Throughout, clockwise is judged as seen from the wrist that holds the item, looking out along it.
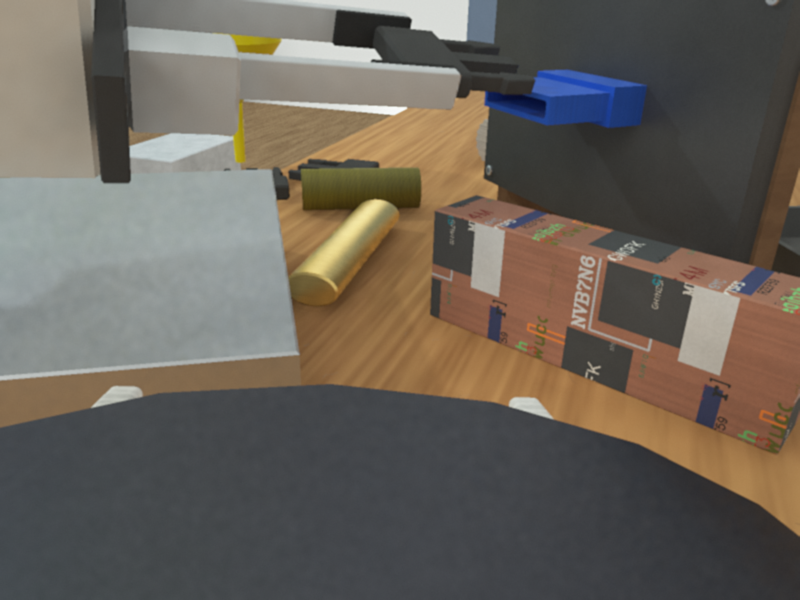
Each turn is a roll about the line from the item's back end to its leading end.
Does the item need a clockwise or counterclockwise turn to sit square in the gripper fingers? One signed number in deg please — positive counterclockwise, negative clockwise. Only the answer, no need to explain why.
0
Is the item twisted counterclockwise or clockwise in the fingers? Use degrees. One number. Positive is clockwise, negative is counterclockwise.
0
